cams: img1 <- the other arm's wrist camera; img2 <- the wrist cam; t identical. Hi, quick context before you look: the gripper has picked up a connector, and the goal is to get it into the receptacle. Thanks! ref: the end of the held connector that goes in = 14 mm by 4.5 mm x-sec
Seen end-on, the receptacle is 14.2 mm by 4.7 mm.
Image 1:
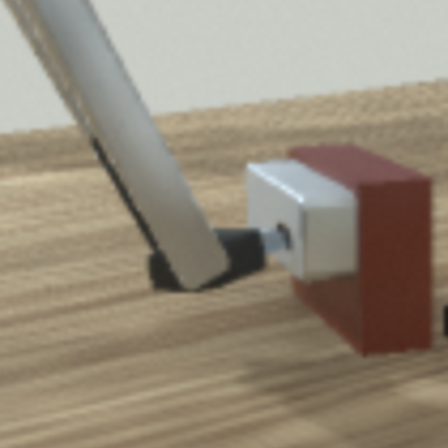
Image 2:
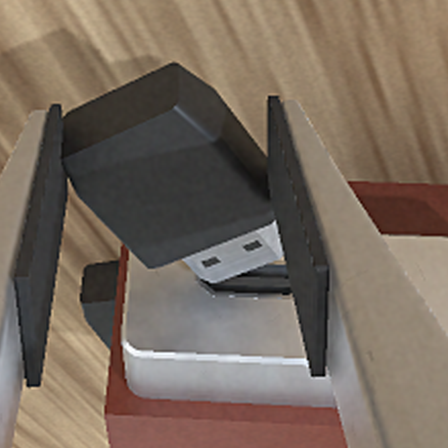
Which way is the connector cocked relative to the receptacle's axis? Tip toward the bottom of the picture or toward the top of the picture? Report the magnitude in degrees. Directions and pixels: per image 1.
12 deg up
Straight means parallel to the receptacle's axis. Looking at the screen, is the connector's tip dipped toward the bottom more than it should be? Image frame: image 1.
No
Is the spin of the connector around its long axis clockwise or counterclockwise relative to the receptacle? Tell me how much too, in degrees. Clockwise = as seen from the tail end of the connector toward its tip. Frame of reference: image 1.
5 deg counterclockwise
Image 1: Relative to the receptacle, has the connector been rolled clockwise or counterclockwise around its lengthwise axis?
Counterclockwise
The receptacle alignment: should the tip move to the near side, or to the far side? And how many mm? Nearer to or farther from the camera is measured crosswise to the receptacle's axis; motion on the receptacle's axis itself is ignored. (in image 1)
1.0 mm to the far side
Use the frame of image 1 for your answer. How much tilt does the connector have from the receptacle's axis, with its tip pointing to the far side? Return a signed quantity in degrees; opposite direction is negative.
29
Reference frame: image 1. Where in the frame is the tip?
(264, 237)
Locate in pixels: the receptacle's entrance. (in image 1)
(284, 235)
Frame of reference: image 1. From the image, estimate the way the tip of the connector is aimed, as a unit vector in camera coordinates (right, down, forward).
[0.74, -0.30, 0.60]
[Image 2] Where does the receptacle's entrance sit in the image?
(252, 278)
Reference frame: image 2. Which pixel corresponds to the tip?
(246, 259)
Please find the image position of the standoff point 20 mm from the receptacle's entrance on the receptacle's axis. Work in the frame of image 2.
(258, 193)
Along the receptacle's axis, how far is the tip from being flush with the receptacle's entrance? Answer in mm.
5.1 mm
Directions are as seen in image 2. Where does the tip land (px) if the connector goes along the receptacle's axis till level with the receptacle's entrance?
(245, 279)
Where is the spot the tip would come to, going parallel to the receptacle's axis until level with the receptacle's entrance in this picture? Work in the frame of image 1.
(285, 235)
